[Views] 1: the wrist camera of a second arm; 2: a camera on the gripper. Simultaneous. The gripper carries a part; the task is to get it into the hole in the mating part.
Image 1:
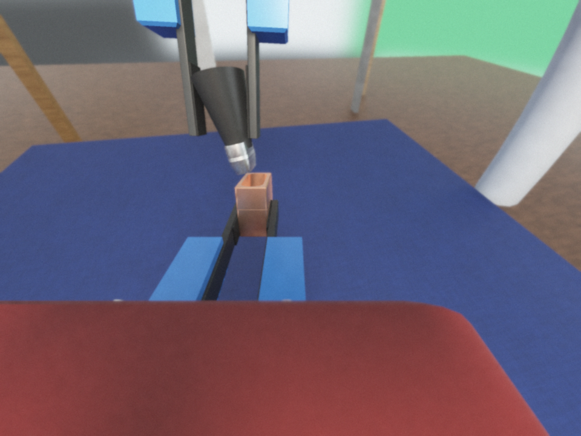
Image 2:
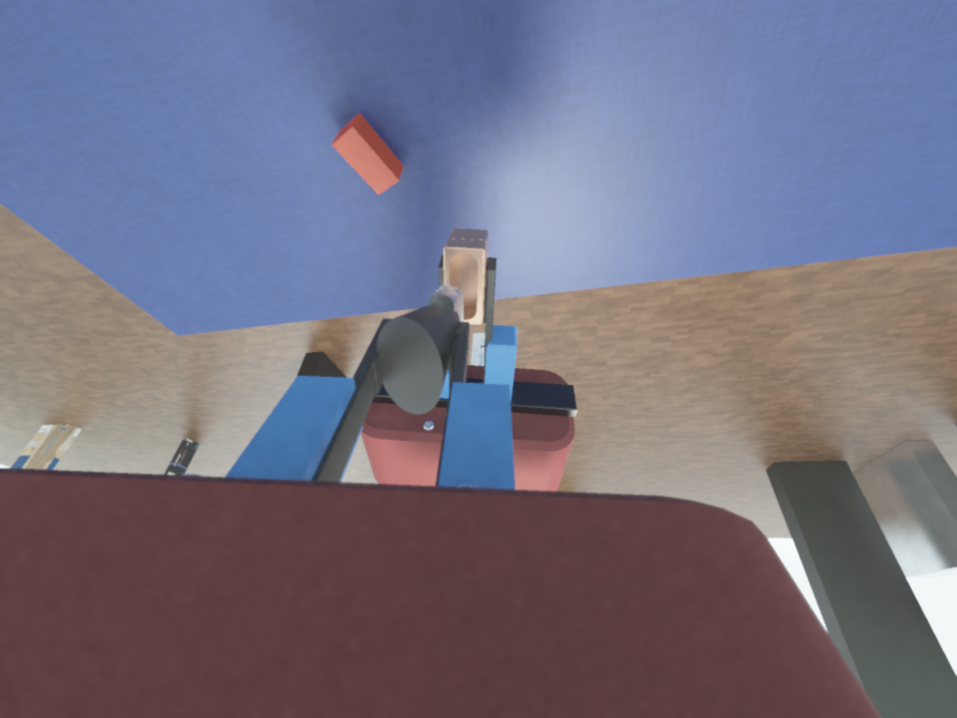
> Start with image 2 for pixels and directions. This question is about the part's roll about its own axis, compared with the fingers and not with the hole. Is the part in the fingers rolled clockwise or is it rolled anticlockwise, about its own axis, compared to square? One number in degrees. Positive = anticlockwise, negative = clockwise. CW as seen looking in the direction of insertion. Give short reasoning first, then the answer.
Across its tip, its midline runs from x=445, y=309 to x=463, y=312
Square in the fingers, that would run from x=445, y=309 to x=463, y=312
So it's rolled about 0°
Answer: 0

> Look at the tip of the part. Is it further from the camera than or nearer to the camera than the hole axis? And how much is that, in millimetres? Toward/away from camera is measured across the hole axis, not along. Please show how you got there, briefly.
Image 2: tip at x=454, y=311, hole at x=463, y=288
Image 1: tip at x=246, y=169, hole at x=254, y=179
Let g be the gap along the axis, d the offset away from image 2's camera, and s the offset to the right in image 2
s ≈ -0.9 mm
In image 2 it looks 8.4 mm out along the axis: 0.41 g + 0.91 d + 0.01 s = 8.4
In image 1 it looks 4.6 mm out along the axis: 0.97 g - 0.22 d - 0.1 s = 4.6
Solving: g = 6.1 mm, d = 6.5 mm
Answer: further, 6.5 mm

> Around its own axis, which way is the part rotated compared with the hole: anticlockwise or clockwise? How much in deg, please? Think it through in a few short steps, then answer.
Across its tip, its midline runs from x=445, y=309 to x=463, y=312
Matched to the hole, that would run from x=445, y=309 to x=463, y=312
So it's rolled about 0°
Answer: 0°

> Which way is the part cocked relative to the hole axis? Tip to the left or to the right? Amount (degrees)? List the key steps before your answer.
Tip at x=454, y=311
30 mm back along its center line: x=419, y=356
If it were straight, that would be at x=441, y=358
The difference has a component of 21.5 px to the left
At about 3.52 px/mm, that's 21.5 / 3.52 = 6.1 mm
Its rear end leans asin(6.1 / 30) = 12° that way, so its tip points to the right
Answer: right, 12°

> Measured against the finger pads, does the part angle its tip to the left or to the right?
right

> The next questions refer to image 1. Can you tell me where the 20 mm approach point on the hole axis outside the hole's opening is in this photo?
x=252, y=135

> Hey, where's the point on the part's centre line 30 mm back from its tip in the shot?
x=225, y=96

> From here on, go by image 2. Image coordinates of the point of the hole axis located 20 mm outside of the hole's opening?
x=456, y=314

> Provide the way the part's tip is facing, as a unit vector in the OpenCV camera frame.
[0.28, -0.53, 0.80]

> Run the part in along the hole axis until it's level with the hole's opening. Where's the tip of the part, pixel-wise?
x=456, y=303

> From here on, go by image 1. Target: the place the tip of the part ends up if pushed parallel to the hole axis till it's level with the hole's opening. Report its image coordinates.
x=247, y=182

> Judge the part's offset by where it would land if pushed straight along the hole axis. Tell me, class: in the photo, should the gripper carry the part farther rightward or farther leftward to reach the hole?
It should carry it farther rightward.

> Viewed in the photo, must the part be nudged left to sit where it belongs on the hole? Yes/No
No
